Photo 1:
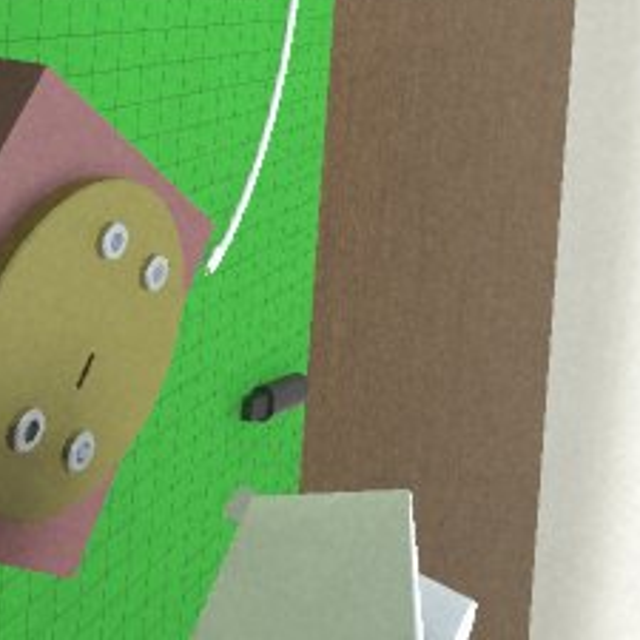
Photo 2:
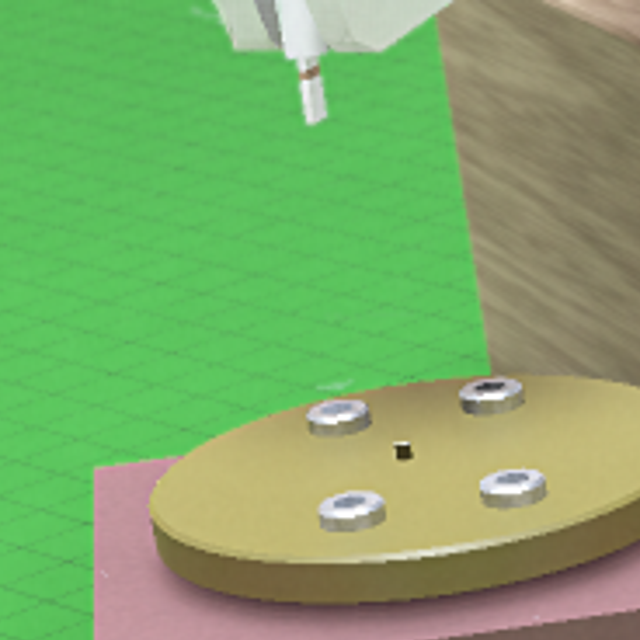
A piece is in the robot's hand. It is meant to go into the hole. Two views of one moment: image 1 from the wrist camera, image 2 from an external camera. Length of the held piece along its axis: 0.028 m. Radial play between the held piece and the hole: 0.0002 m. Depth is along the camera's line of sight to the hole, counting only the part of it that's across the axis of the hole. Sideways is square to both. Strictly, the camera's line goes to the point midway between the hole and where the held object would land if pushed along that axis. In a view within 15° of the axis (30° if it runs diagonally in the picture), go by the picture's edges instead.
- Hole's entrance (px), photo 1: (86, 371)
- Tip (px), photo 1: (231, 500)
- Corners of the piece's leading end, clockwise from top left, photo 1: (240, 483), (241, 486), (223, 516), (221, 514)
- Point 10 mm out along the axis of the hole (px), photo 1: (151, 392)
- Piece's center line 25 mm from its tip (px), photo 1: (432, 616)
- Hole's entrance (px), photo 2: (403, 451)
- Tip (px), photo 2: (316, 120)
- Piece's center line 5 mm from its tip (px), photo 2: (306, 51)
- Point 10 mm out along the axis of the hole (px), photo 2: (382, 321)
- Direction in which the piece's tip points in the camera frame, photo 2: [0.09, 0.95, 0.30]
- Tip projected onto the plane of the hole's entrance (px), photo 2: (367, 425)
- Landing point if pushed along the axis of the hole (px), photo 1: (67, 440)
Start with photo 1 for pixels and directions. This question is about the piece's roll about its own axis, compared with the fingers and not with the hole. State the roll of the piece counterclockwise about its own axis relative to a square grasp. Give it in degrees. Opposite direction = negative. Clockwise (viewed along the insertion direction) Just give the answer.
15
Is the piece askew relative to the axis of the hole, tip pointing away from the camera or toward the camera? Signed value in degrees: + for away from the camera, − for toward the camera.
1
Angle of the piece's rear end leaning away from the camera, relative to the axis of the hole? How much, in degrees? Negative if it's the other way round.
-1
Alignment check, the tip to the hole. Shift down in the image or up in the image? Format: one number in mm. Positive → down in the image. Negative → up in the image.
-7.7
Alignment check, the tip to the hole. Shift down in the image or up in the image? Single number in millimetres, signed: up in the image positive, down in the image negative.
7.7
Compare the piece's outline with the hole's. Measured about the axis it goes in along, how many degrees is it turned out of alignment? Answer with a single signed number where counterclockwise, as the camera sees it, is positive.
-16 degrees
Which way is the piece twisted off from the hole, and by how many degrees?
Clockwise, 16°
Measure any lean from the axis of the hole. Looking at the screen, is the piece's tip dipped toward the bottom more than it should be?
No
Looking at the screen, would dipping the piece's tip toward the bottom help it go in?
Yes
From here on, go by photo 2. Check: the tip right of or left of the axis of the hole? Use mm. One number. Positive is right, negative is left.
-2.3
